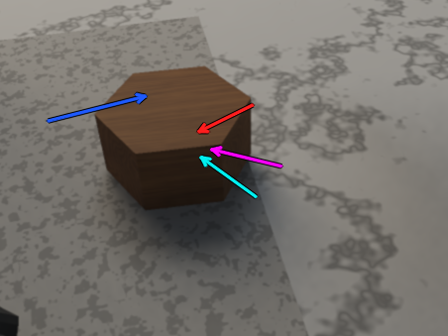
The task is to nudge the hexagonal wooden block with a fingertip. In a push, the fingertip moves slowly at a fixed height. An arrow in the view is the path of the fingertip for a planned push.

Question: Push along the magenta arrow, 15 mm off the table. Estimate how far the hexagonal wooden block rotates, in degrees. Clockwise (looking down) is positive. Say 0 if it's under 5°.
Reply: 0
